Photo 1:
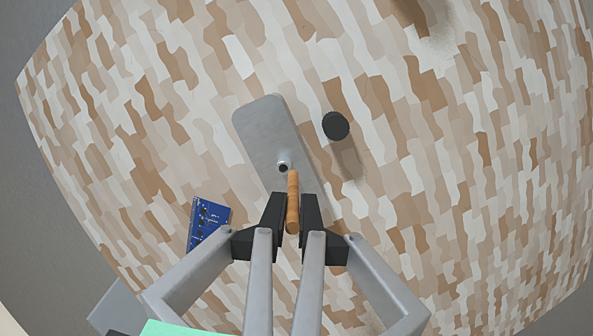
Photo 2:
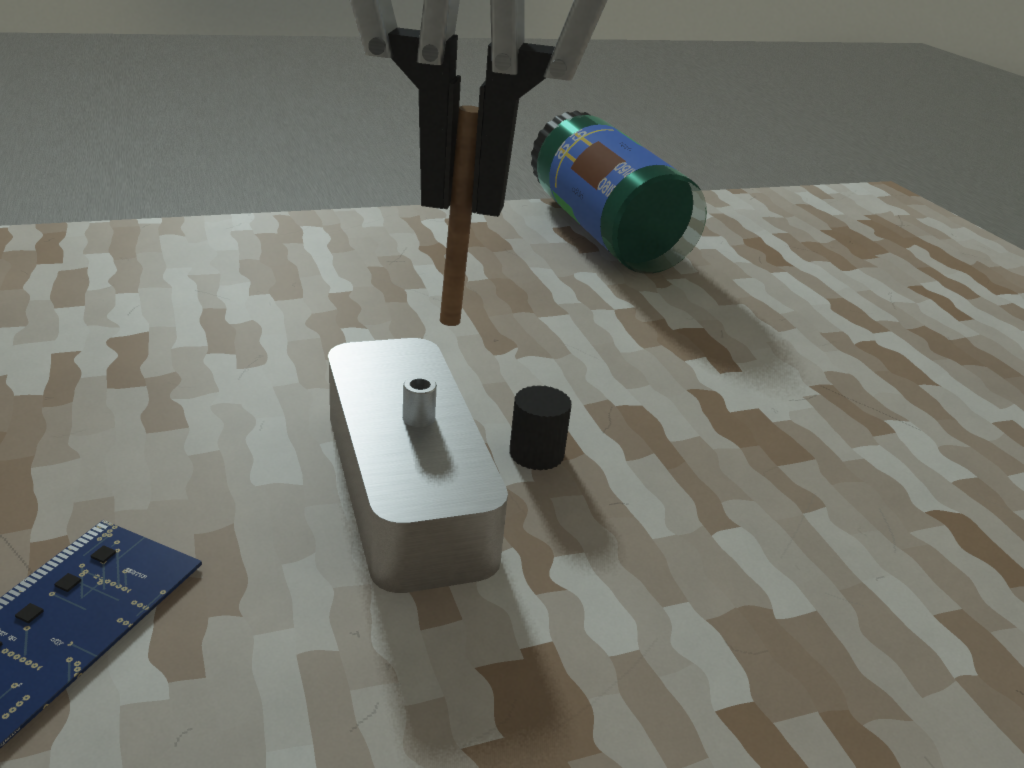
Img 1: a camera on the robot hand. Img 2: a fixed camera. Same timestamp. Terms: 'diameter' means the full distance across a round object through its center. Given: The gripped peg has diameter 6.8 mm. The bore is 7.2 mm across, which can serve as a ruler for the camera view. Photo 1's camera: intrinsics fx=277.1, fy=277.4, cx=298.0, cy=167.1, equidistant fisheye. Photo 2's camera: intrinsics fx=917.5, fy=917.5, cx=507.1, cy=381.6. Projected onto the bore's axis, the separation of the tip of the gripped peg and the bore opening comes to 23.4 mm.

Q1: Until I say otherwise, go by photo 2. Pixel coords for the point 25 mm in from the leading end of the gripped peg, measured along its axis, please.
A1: [456, 251]

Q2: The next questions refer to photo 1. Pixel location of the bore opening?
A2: [283, 168]

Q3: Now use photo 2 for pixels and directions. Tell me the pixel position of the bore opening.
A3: [420, 384]

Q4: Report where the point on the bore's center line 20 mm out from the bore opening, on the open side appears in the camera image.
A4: [422, 332]

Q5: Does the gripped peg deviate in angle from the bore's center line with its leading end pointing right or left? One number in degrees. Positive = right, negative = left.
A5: -2

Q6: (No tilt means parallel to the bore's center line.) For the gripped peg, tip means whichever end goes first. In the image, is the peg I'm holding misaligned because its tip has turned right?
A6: No

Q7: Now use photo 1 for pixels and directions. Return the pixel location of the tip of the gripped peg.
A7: [293, 174]

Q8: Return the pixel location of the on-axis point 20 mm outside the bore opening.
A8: [281, 177]

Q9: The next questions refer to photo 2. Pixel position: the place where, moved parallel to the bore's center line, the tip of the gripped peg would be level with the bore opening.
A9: [446, 381]

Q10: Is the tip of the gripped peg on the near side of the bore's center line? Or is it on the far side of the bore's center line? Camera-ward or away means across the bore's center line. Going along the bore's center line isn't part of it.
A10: far side

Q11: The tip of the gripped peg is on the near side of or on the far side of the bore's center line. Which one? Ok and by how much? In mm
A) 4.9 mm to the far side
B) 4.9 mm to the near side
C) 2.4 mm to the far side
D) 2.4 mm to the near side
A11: C

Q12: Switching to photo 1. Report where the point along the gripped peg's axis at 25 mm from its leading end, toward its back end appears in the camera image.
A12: [292, 189]

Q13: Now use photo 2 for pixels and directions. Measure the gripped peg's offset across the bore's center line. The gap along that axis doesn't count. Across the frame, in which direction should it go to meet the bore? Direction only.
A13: left

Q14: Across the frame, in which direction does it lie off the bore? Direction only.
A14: right

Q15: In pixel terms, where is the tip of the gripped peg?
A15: [450, 321]

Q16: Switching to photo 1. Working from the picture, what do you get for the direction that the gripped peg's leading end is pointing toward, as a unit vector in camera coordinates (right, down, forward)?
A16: [-0.02, -0.32, 0.95]

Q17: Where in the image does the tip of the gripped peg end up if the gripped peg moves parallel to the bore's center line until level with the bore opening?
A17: [294, 163]

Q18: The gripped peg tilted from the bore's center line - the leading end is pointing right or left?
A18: left
